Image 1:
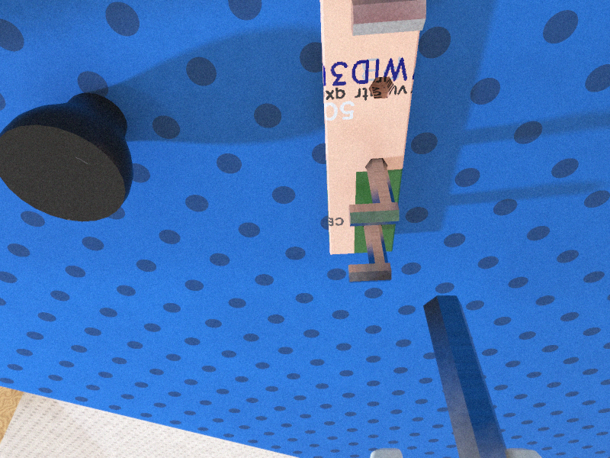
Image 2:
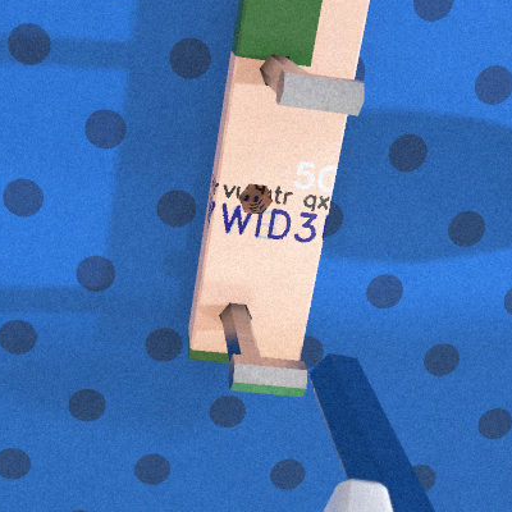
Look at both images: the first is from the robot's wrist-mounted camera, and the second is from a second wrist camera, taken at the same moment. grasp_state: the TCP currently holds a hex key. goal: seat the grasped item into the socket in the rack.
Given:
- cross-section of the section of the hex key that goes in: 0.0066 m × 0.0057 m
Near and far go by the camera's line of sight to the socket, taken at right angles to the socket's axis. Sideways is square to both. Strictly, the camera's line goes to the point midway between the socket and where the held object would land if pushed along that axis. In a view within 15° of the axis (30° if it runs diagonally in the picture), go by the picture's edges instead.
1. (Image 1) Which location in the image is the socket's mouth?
(381, 87)

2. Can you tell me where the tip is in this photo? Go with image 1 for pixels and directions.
(441, 303)

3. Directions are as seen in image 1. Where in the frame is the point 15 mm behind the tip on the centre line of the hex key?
(465, 389)

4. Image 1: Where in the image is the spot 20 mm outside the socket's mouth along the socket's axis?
(392, 127)

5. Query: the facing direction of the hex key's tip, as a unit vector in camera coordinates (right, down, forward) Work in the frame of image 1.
[0.00, -0.73, 0.69]

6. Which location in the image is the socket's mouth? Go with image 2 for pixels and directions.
(255, 199)

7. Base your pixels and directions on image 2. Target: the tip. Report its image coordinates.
(335, 375)

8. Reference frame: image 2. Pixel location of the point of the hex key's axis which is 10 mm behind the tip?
(359, 431)

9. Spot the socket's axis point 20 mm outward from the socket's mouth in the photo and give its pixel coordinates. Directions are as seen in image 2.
(270, 233)

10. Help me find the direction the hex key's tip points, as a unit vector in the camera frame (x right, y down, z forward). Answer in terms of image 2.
[-0.07, -0.23, 0.97]

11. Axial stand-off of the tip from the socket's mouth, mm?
70.8 mm

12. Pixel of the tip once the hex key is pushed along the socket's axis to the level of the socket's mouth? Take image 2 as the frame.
(253, 188)

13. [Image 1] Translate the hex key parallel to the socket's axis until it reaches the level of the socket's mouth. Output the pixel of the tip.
(384, 95)

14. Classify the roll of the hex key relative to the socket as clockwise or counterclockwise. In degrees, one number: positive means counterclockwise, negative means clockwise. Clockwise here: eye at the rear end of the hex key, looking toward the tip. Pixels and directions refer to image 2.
-4

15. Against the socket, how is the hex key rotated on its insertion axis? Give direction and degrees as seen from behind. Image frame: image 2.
Clockwise 4°

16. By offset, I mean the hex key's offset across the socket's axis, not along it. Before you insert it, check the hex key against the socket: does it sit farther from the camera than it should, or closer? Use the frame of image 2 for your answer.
Closer

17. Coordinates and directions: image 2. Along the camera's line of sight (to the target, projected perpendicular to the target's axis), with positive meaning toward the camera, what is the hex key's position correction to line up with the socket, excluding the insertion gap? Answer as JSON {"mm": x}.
{"mm": -2.5}

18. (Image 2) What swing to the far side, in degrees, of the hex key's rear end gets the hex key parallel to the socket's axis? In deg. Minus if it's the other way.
0

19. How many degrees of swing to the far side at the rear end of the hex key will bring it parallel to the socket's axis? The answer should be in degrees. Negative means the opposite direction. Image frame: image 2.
0

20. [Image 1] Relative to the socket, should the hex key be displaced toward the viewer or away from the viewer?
Toward the viewer

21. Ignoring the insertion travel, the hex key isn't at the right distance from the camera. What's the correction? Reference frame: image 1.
Bring it closer to the camera.
